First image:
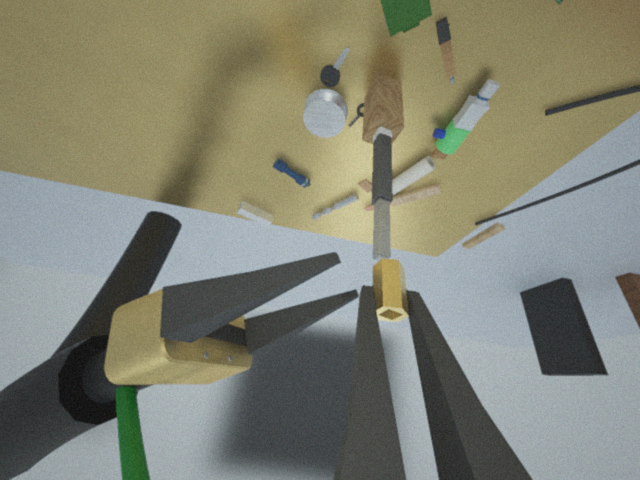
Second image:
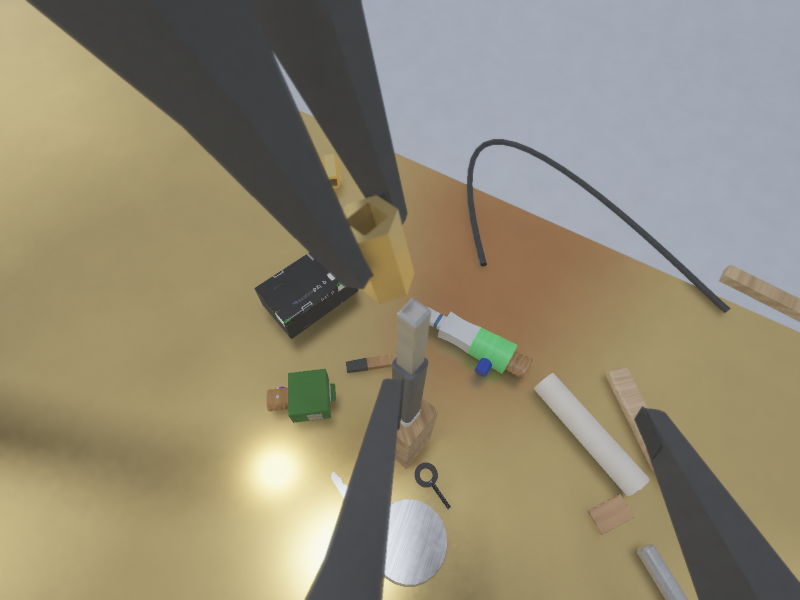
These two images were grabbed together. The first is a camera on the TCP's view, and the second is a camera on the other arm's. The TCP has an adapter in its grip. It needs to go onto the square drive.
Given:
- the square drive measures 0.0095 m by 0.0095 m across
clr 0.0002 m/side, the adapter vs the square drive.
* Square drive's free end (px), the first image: (381, 259)
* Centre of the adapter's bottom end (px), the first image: (388, 266)
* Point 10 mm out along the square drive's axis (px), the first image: (381, 272)
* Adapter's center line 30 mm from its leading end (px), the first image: (390, 310)
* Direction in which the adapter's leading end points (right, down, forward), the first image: [0.14, -0.73, 0.66]
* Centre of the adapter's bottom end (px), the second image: (388, 281)
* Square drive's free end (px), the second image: (414, 310)
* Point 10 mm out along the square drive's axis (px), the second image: (415, 297)
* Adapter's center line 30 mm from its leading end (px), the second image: (368, 224)
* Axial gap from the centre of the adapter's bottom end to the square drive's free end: 10 mm
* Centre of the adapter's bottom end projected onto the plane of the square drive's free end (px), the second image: (388, 296)
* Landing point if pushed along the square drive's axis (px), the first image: (388, 252)
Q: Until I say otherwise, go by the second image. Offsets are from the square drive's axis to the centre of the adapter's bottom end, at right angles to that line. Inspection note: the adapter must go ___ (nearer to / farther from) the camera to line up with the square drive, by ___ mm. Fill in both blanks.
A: Nearer to, 6 mm
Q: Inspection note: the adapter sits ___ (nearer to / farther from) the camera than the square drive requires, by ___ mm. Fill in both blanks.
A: Farther from, 6 mm
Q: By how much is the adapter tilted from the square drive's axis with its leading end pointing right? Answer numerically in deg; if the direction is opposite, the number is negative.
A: 11
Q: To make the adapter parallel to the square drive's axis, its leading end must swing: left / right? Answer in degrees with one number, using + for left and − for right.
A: 11
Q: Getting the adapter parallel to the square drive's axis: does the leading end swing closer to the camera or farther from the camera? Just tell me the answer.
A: Farther
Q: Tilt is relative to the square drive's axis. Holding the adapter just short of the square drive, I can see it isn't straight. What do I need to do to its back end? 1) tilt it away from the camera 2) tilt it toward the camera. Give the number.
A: 2
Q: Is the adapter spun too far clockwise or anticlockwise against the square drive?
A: clockwise
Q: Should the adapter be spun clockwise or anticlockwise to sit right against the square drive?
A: anticlockwise
